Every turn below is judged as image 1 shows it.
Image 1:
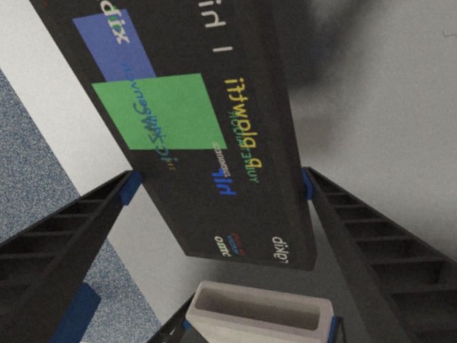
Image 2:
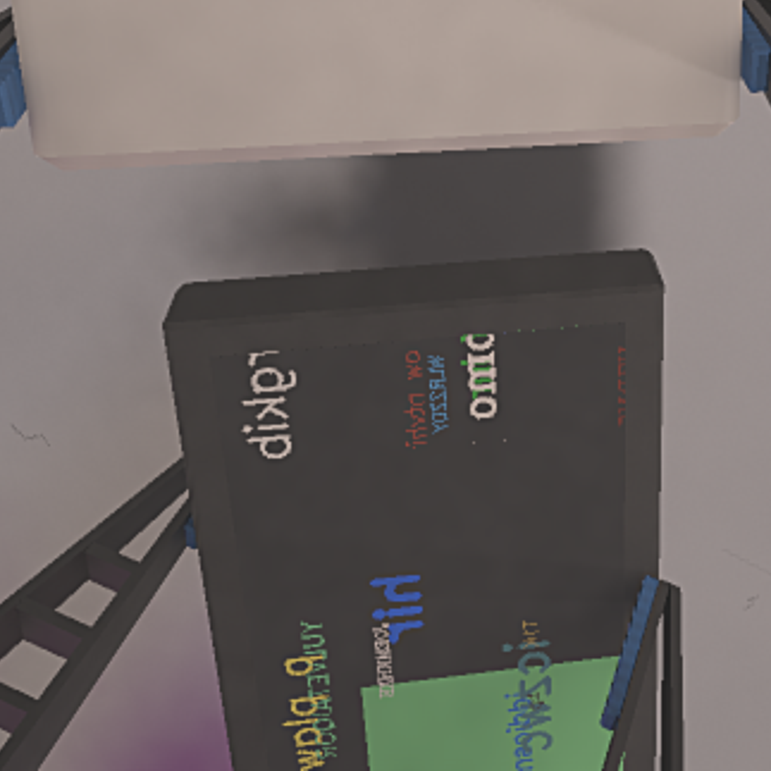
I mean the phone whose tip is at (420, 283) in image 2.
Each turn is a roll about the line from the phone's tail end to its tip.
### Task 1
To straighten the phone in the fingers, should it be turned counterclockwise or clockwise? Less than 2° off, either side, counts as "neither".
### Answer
Counterclockwise
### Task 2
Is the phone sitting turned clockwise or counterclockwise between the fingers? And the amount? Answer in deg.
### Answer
Clockwise, 23°
